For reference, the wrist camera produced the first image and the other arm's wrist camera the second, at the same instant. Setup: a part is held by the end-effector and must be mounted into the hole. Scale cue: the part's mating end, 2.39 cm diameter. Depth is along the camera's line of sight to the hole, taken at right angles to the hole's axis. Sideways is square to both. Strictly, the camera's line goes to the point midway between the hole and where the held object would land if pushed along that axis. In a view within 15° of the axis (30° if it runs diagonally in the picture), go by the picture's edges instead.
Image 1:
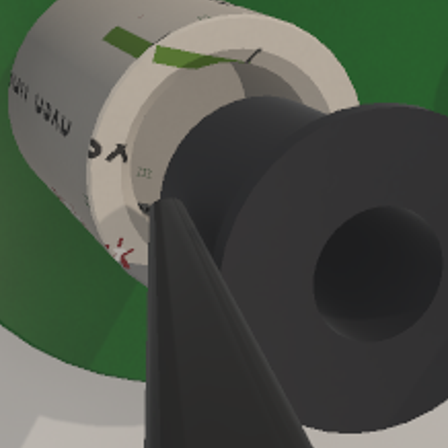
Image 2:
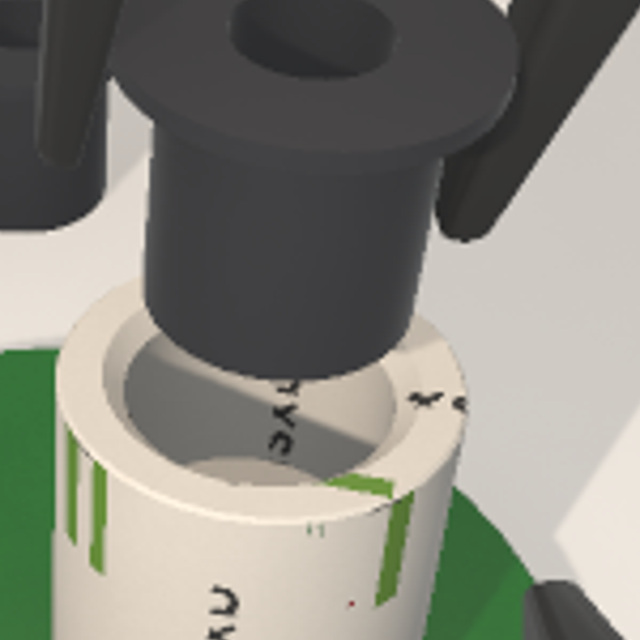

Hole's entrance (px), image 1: (230, 163)
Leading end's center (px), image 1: (256, 196)
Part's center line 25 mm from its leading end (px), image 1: (371, 270)
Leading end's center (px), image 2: (277, 290)
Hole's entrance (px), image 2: (261, 376)
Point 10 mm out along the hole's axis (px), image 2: (270, 288)
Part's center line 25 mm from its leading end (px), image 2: (310, 45)
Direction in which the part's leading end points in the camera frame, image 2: [-0.03, 0.72, 0.69]
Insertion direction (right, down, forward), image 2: [-0.02, 0.75, 0.67]
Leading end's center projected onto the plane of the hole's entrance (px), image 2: (269, 366)
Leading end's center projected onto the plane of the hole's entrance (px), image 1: (224, 174)

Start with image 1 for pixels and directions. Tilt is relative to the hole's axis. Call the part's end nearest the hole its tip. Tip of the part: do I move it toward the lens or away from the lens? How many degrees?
Toward the lens, 2°

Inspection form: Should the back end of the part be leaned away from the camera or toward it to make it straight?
The back end should be leaned 2° away from the camera.

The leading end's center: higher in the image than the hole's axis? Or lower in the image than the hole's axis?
Lower

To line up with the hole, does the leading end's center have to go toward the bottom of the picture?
No

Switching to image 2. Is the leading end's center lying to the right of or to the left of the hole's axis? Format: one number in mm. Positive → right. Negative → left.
0.6

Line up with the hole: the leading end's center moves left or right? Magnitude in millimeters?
Left, 0.6 mm

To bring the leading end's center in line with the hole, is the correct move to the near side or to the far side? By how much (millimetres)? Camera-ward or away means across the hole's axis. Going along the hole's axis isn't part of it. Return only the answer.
Near side, 1.5 mm

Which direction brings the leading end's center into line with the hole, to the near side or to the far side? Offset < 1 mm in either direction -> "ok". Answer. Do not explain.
Near side
